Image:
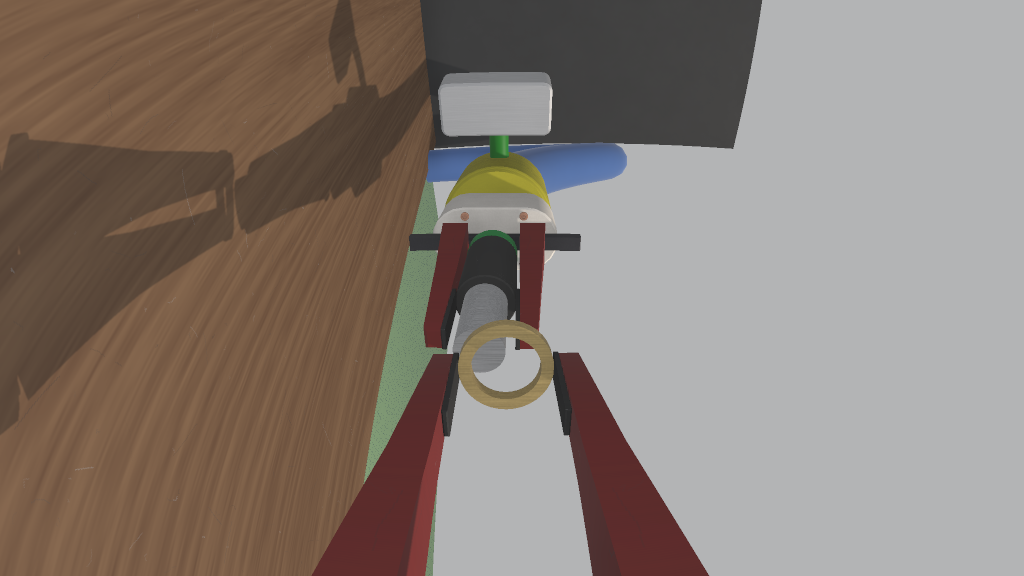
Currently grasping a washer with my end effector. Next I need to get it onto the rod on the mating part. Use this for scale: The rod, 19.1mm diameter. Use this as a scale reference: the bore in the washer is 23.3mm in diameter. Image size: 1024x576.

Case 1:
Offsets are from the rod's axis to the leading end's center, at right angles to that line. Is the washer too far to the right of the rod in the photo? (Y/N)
Y
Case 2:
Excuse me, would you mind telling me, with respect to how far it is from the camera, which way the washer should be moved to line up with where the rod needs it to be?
Farther from the camera
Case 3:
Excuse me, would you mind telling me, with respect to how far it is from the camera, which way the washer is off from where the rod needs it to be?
Too near the camera
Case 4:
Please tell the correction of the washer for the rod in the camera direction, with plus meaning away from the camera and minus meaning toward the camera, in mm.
+2.9 mm
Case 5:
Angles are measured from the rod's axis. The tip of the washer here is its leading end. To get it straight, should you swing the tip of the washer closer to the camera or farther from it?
closer
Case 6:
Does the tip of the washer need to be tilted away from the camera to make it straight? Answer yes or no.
no
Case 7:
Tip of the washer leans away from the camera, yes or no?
Yes
